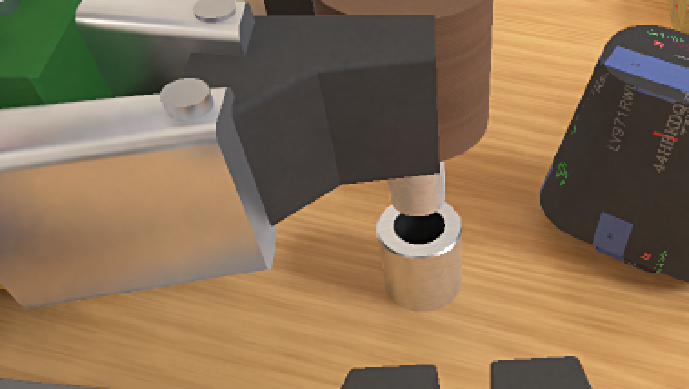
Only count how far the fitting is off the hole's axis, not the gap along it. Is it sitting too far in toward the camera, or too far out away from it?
Too far in toward the camera
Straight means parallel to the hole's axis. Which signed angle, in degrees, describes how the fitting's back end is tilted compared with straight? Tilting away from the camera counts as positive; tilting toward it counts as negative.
+3°
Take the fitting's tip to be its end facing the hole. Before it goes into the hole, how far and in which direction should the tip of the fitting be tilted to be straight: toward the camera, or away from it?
3° away from the camera
